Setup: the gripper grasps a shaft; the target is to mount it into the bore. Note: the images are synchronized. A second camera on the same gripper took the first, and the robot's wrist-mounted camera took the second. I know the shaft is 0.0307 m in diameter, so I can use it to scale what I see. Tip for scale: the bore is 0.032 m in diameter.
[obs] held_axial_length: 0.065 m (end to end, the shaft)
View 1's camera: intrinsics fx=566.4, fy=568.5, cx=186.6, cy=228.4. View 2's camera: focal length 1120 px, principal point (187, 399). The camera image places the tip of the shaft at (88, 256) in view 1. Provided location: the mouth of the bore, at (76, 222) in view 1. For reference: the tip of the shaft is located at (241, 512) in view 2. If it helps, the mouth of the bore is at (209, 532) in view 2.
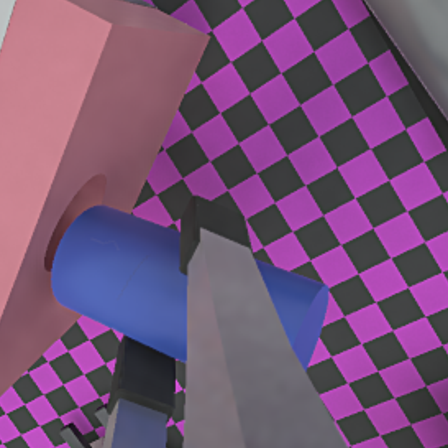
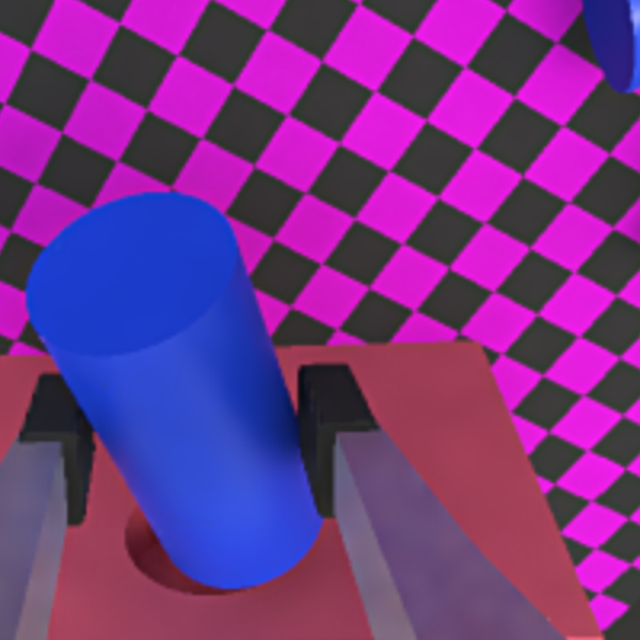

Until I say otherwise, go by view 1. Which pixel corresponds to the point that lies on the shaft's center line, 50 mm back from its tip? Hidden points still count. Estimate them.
(247, 322)
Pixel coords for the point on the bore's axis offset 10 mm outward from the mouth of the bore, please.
(106, 239)
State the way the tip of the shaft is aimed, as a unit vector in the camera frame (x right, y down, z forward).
[-0.86, -0.30, 0.41]
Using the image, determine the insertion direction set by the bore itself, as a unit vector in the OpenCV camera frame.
[-0.87, -0.48, 0.10]
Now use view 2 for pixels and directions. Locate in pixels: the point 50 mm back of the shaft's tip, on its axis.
(161, 338)
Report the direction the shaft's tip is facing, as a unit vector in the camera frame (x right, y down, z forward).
[0.27, 0.59, 0.76]
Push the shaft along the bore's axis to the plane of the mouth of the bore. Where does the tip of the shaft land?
(240, 544)
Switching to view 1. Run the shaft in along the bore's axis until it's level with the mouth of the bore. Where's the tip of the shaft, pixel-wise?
(64, 243)
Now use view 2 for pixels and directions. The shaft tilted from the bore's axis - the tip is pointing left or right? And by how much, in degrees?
right, 14 deg
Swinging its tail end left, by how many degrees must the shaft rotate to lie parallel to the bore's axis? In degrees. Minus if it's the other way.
-14
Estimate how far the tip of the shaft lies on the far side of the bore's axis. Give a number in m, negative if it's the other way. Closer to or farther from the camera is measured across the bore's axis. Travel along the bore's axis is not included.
-0.0031
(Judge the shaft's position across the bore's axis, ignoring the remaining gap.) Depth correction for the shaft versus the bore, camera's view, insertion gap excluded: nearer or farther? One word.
farther
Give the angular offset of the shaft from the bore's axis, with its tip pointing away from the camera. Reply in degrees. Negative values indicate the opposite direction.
+15
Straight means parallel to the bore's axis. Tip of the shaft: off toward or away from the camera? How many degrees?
Away, 15°
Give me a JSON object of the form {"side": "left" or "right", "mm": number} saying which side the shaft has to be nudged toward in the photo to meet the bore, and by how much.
{"side": "left", "mm": 5.9}
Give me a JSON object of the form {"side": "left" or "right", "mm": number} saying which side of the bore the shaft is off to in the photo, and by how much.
{"side": "right", "mm": 5.9}
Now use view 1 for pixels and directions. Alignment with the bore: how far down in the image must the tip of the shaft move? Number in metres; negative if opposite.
-0.0067
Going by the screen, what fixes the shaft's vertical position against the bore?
Bring it higher
